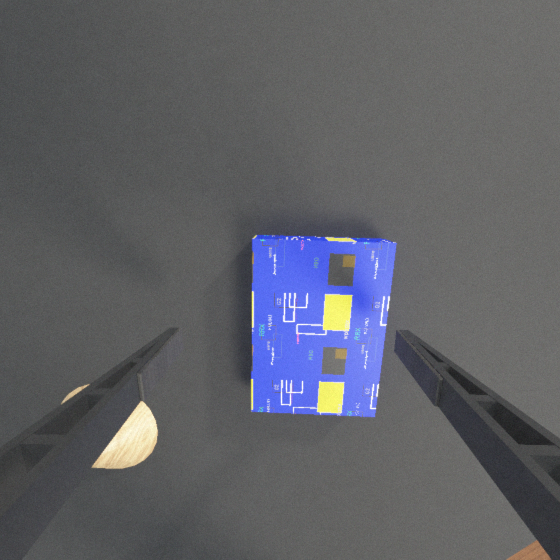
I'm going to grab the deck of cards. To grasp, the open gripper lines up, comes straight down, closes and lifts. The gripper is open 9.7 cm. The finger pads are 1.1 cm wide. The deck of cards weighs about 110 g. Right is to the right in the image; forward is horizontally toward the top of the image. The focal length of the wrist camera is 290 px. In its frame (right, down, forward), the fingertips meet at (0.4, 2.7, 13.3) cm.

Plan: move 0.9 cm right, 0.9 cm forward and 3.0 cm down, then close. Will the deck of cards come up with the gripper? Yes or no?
Yes
